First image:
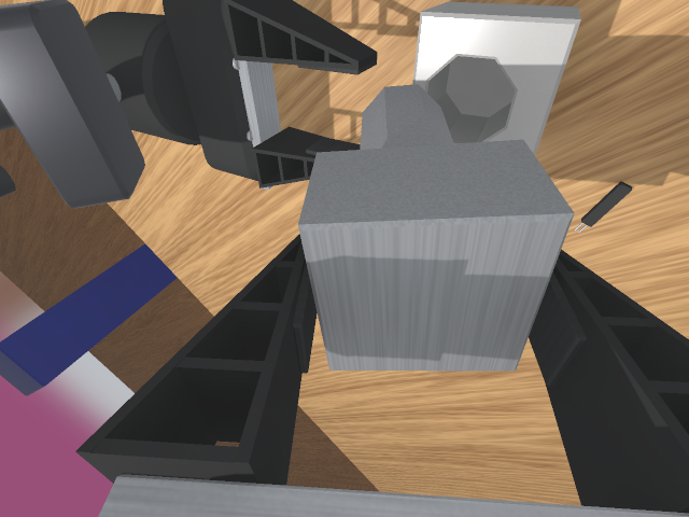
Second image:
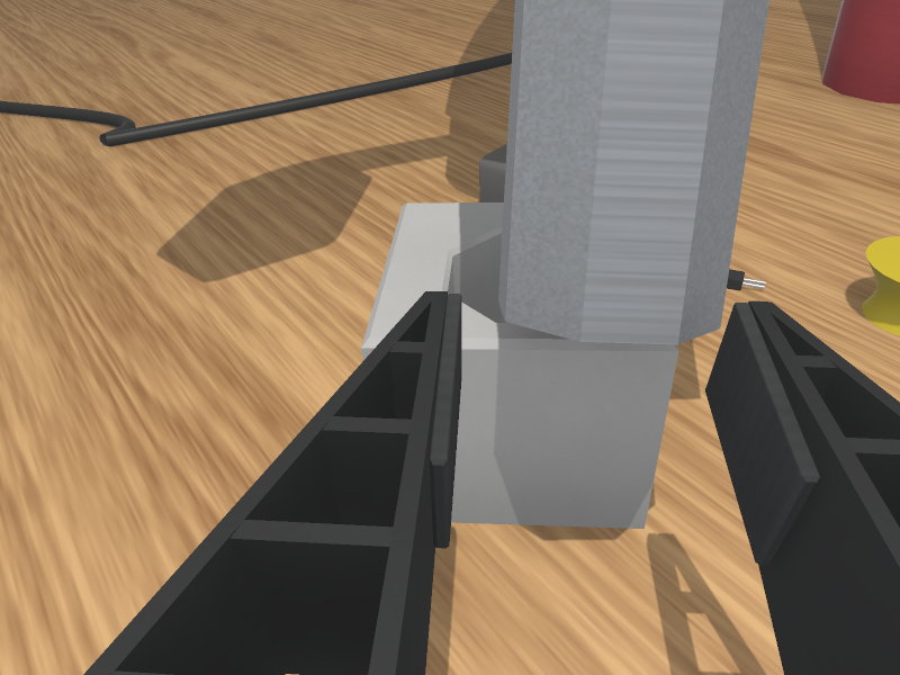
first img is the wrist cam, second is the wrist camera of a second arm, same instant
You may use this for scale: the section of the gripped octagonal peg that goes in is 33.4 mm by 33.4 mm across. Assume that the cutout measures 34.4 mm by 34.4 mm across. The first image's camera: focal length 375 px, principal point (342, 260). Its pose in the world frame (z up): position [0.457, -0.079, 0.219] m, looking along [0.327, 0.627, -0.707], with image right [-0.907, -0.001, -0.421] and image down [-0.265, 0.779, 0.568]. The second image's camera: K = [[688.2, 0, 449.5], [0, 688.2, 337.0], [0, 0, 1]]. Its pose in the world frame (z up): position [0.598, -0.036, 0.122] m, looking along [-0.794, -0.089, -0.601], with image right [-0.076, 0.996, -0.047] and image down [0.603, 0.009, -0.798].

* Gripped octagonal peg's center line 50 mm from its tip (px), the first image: (408, 182)
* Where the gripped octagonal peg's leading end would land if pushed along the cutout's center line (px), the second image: (599, 347)
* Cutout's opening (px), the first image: (466, 104)
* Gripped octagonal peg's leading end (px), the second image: (603, 314)
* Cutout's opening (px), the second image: (535, 269)
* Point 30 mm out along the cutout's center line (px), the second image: (540, 122)
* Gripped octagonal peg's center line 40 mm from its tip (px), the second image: (629, 51)
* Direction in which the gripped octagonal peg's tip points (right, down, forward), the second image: [-0.03, 0.96, 0.28]
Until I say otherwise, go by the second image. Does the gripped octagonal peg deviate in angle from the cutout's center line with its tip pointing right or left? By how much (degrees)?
Left, 1°
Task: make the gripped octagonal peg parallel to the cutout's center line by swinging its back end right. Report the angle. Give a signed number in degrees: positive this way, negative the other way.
-1
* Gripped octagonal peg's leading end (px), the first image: (401, 125)
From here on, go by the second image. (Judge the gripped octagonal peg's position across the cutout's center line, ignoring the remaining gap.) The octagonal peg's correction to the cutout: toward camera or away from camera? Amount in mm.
Away from camera, 24 mm.
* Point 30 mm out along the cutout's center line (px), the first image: (450, 126)
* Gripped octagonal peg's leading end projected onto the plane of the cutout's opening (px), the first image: (405, 120)
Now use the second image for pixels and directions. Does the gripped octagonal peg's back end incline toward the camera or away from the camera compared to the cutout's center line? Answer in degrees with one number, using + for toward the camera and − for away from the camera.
-21
